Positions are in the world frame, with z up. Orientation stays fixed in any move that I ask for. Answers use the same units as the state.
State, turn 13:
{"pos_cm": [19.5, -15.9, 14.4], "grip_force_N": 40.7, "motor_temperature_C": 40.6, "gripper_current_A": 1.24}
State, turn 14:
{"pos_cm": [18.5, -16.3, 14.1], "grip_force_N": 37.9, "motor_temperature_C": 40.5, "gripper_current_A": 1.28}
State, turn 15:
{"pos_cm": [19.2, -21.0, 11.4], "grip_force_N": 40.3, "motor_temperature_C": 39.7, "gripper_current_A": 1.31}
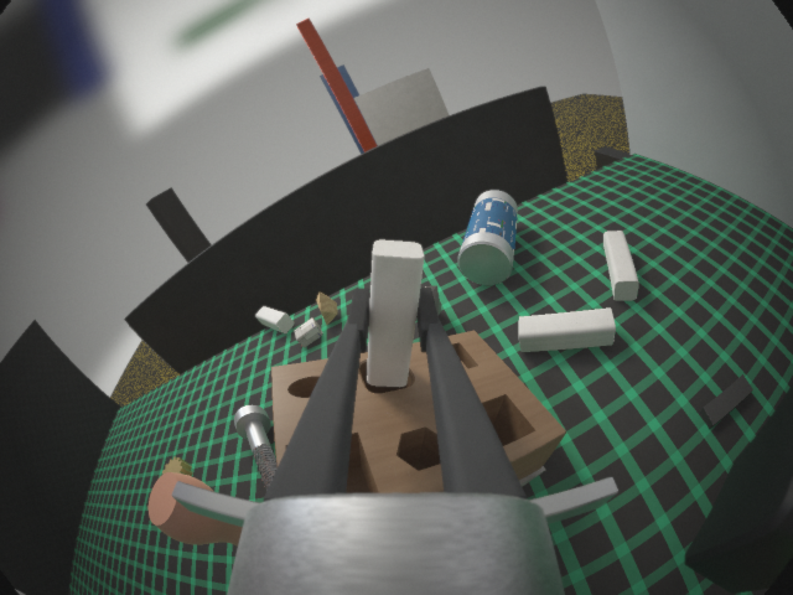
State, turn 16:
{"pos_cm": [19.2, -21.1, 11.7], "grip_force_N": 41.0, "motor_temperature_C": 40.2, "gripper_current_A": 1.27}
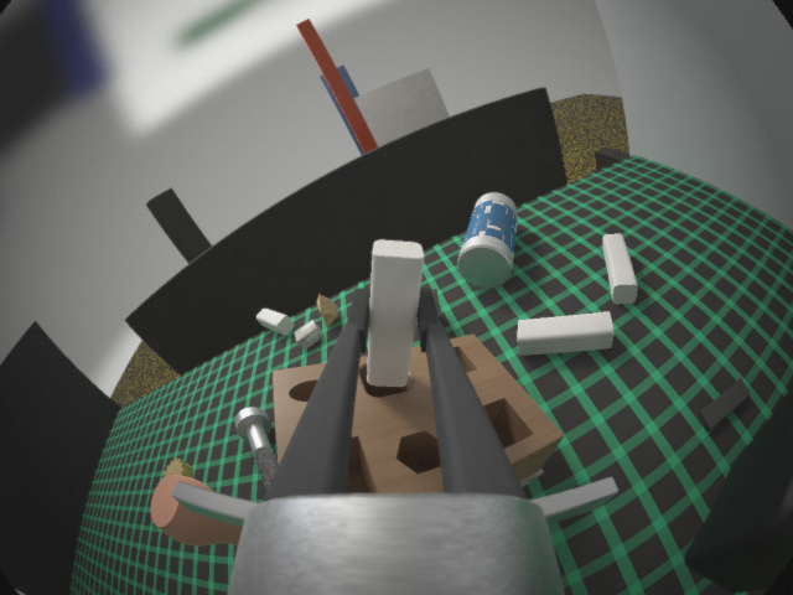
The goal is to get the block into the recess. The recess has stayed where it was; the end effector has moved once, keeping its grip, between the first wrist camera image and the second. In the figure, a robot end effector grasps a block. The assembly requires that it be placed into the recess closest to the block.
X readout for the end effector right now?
19.2 cm
